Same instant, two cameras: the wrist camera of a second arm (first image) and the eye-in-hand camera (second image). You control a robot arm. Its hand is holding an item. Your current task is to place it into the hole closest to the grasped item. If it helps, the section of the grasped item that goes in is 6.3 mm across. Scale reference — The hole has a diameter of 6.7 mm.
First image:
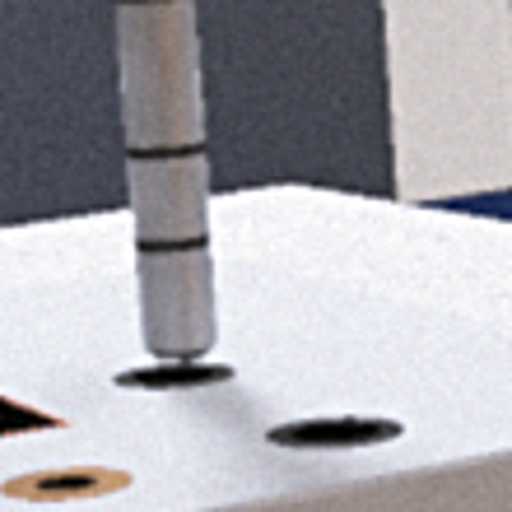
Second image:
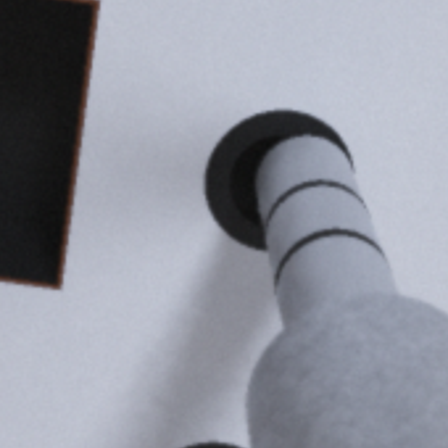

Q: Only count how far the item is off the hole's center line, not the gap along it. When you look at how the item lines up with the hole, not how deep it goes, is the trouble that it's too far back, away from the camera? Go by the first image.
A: Yes
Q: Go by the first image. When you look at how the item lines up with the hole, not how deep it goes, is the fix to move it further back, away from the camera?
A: No
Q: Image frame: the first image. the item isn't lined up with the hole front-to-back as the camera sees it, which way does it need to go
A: forward, toward the camera
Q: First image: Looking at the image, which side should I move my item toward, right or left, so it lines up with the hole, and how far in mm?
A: Left, 0.7 mm
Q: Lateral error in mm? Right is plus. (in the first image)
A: 0.7 mm
